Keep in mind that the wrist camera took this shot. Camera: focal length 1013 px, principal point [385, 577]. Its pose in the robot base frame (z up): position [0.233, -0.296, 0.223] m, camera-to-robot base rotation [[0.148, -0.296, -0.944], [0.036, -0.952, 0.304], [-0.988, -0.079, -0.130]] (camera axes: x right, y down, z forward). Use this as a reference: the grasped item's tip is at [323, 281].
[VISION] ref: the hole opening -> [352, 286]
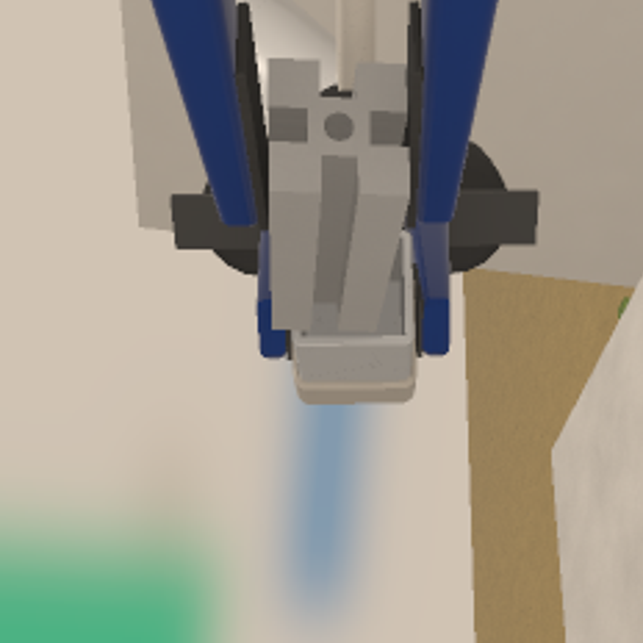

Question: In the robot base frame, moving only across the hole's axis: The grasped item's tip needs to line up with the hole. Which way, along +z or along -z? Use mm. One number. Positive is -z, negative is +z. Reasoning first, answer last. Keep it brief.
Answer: Move right ≈ 5.5 mm, along [0.15, 0.12, -0.98]
Move to the far side ≈ -0.2 mm, along [0.14, 0.98, 0.14]
z: 5.5 × -0.98 + -0.2 × 0.14 = -5.4 mm
So: 5.4

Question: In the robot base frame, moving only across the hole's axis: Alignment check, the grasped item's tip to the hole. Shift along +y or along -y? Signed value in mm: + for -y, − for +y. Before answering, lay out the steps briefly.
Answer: Move right ≈ 5.5 mm, along [0.15, 0.12, -0.98]
Move to the far side ≈ -0.2 mm, along [0.14, 0.98, 0.14]
y: 5.5 × 0.12 + -0.2 × 0.98 = 0.5 mm
So: -0.5

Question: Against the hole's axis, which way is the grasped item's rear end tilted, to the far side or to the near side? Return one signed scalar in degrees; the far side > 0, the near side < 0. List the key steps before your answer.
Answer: If it were straight, the grasped item would be seen about 25° from end-on
It's seen about 23° from end-on
Its rear end leans 25 - 23 = 2° to the near side, so its tip points to the far side
So: -2

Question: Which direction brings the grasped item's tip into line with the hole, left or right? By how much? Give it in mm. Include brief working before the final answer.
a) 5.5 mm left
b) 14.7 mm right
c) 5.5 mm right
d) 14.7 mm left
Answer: Tip at [323, 281], hole at [352, 286]
Gap along the axis ≈ 3.0 mm
Pushed straight in, it lands at [324, 287]
Its miss has a component of 28.1 px left
Scale that way ≈ 5.08 px/mm
Offset = 28.1 / 5.08 = 5.5 mm
So: c

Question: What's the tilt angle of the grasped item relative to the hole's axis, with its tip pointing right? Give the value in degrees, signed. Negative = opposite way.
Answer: -5

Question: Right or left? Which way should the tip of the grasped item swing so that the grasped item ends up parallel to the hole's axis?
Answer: Right

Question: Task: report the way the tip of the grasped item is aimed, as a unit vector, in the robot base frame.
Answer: [-0.98, 0.18, -0.04]

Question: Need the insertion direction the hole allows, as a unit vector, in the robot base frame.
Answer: [-0.98, 0.16, -0.13]

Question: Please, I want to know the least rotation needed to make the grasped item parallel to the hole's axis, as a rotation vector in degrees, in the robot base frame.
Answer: [-1, -5, 1]
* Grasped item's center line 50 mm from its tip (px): [337, 140]
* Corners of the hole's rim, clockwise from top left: [299, 238], [403, 237], [405, 335], [300, 337]
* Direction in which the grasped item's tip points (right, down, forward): [-0.10, 0.12, 0.99]
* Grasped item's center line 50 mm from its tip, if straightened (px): [306, 131]
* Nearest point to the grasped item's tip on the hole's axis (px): [351, 280]
